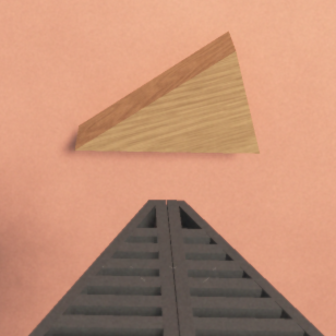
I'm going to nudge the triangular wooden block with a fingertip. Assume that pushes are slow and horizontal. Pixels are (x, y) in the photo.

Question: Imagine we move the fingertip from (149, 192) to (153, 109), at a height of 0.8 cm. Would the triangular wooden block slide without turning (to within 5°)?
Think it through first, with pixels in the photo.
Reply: In the photo, it goes mostly up.
The center of mass is at (186, 108).
The push's line passes left of the center of mass.
Pushing up, left of the center of mass, turns it clockwise.
Answer: No.
